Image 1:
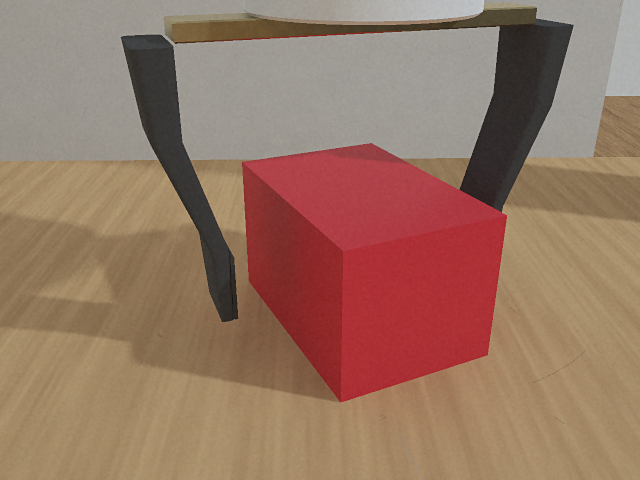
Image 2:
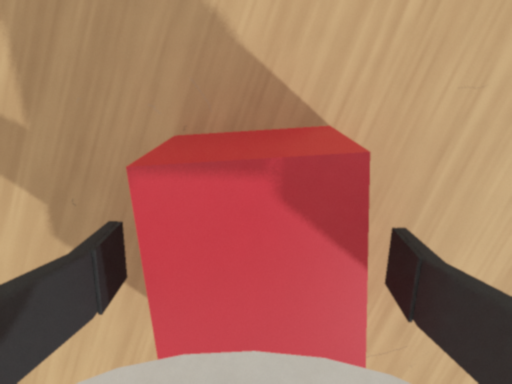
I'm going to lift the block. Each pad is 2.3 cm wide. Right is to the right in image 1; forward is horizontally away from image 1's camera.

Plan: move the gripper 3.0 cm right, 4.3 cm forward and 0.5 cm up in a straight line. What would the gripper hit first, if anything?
The block
